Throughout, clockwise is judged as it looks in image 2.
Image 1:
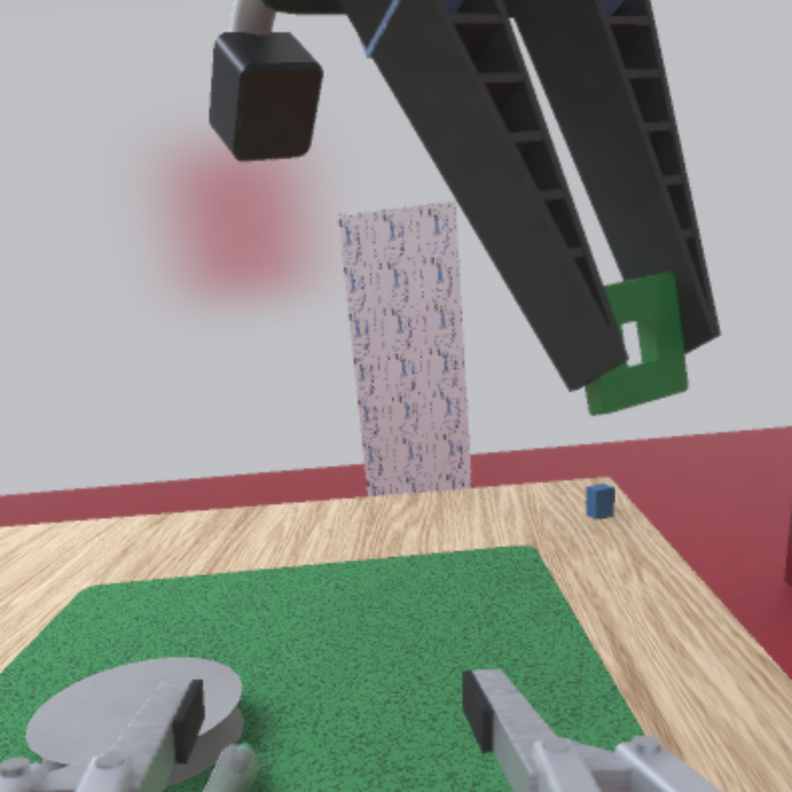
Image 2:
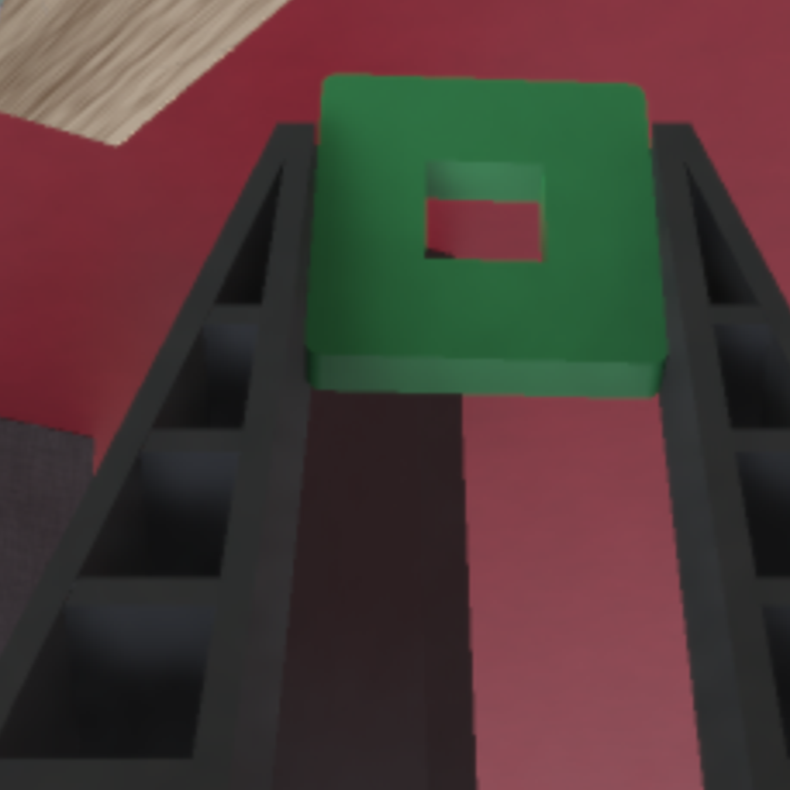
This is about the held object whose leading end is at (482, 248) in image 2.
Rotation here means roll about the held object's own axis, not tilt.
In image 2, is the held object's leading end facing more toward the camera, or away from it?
away
